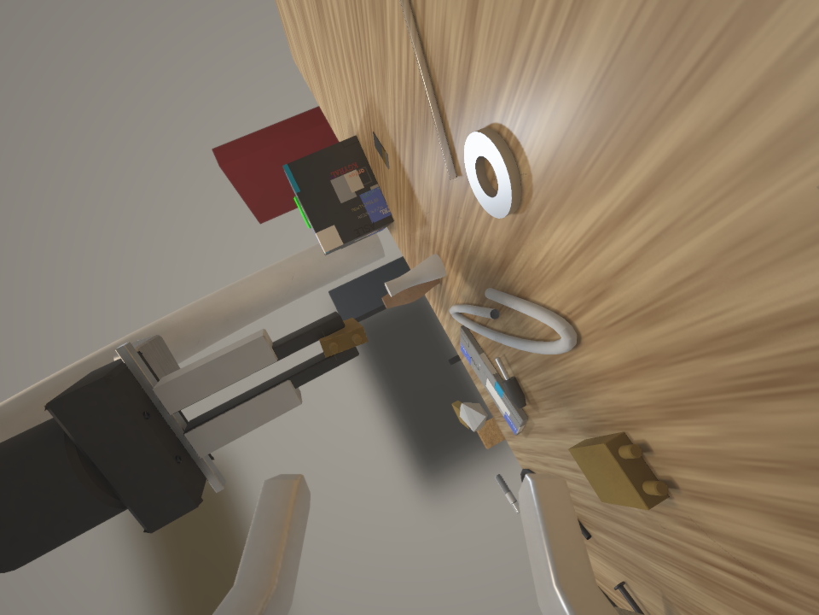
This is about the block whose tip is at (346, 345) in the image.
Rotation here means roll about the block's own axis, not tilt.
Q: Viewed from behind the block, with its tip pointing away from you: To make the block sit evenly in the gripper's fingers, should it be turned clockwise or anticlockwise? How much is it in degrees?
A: 7° clockwise
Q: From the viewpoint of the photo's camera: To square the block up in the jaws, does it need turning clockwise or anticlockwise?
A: Anticlockwise
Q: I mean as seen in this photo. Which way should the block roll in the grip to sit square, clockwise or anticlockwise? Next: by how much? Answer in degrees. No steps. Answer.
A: 7° anticlockwise
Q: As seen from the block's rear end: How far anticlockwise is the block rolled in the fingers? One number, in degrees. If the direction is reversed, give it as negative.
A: +7
